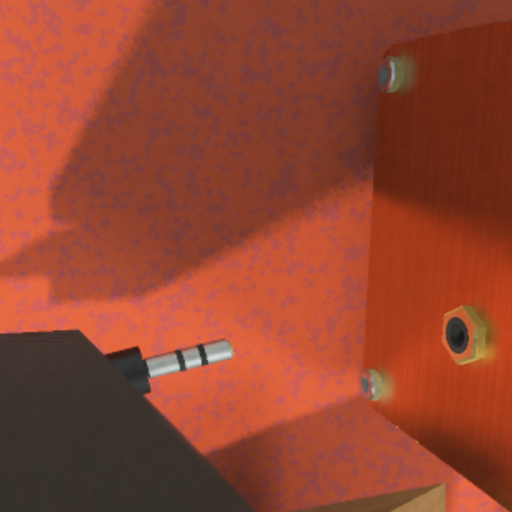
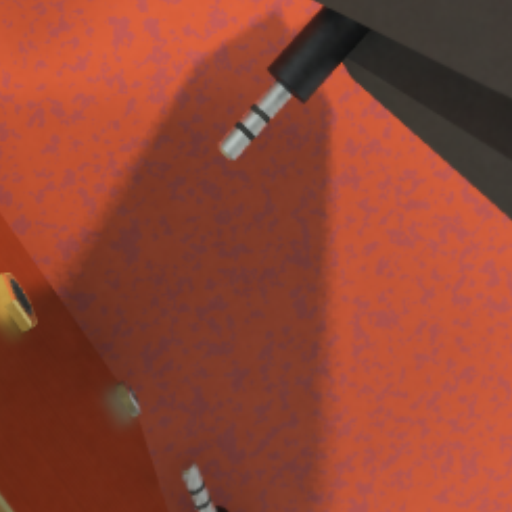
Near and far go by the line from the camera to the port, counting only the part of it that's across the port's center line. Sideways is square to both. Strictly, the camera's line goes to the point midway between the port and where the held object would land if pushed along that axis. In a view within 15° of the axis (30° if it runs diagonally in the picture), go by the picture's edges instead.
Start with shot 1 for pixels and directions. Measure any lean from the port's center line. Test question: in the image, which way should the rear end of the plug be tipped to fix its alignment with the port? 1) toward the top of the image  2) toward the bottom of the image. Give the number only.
1
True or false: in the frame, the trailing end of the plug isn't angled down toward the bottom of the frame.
False
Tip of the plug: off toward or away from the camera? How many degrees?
Toward, 7°
